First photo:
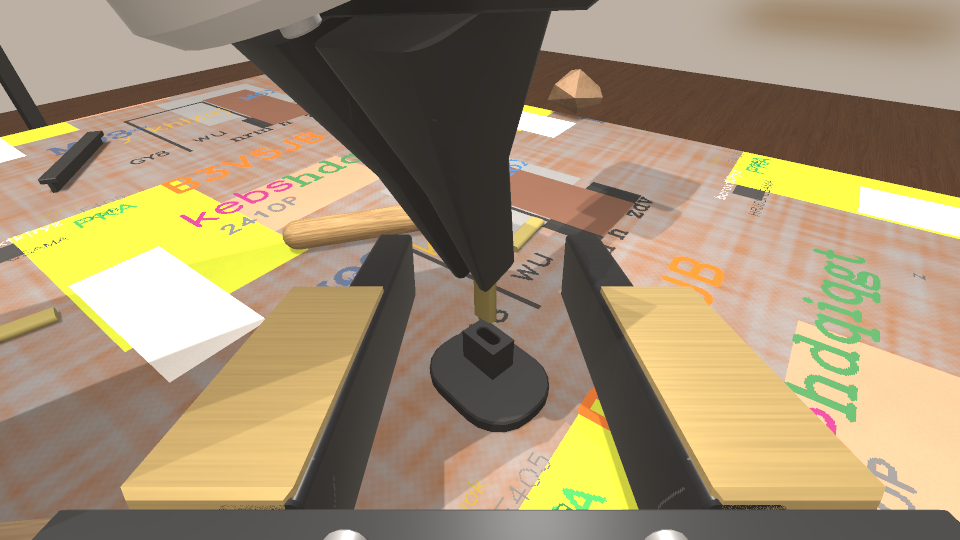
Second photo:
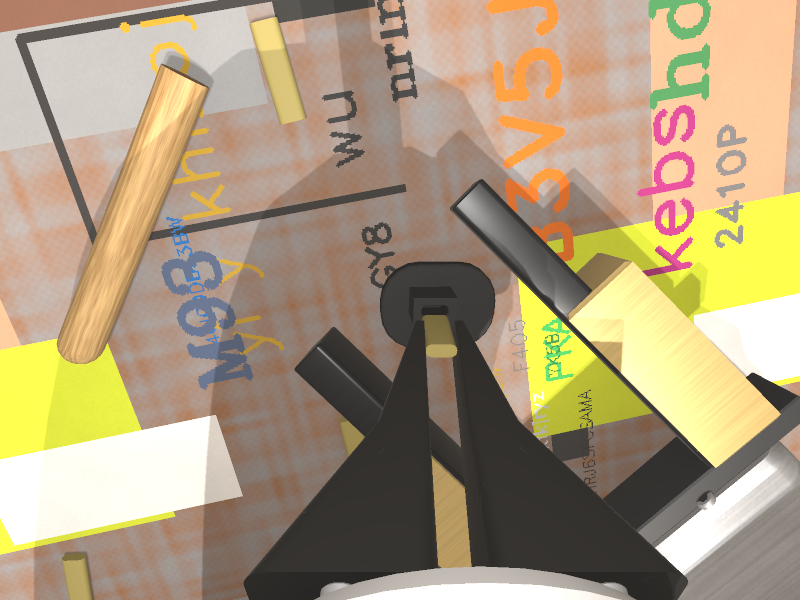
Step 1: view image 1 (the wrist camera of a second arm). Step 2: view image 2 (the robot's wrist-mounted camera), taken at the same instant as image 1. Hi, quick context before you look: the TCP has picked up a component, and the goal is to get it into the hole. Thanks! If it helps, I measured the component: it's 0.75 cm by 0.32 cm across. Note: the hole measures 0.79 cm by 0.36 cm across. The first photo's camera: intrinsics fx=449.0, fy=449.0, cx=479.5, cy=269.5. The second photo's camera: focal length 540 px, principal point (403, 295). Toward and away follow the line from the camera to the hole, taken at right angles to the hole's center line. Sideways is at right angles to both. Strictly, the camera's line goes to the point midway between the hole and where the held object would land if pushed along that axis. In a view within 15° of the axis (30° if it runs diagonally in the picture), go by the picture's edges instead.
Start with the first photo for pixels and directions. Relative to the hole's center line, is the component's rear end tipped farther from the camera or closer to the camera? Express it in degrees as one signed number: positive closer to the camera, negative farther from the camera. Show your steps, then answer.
Tip at (485, 316)
10 mm back along its center line: (485, 286)
If it were straight, that would be at (485, 289)
The difference has a component of 3.4 px farther from the camera
At about 2.36 px/mm, that's 3.4 / 2.36 = 1.4 mm
Its rear end leans asin(1.4 / 10) = 8° that way, so its tip points closer to the camera
Final answer: -8

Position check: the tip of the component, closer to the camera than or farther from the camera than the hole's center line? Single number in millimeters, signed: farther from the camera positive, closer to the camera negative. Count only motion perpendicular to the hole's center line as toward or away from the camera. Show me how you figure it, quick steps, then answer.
The first photo: tip at (485, 316), hole at (488, 335)
The second photo: tip at (435, 320), hole at (435, 311)
Let g be the gap along the axis, d the offset away from the first photo's camera, and s the offset to the right in the first photo
s ≈ -0.9 mm
In the first photo it looks 5.3 mm out along the axis: 0.7 g + 0.72 d = 5.3
In the second photo it looks 2.2 mm out along the axis: 0.39 g - 0.87 d - 0.3 s = 2.2
Solving: g = 6.7 mm, d = 0.8 mm
Final answer: 0.8
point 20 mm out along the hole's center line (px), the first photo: (489, 281)
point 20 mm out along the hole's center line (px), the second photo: (448, 338)
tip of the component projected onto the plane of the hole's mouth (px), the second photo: (431, 311)
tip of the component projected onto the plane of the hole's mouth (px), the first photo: (485, 333)

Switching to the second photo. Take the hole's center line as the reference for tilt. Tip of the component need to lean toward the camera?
Yes

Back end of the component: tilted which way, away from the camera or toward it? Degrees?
Toward the camera, 7°
